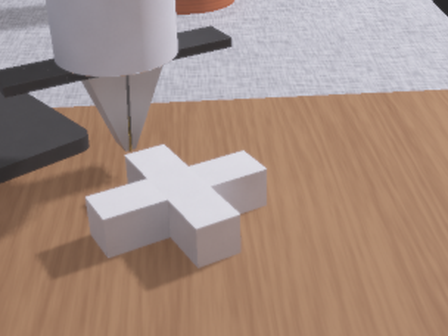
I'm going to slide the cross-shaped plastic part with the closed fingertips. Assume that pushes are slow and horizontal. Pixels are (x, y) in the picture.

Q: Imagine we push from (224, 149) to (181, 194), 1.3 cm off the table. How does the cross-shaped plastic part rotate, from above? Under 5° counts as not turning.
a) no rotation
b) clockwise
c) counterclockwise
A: a
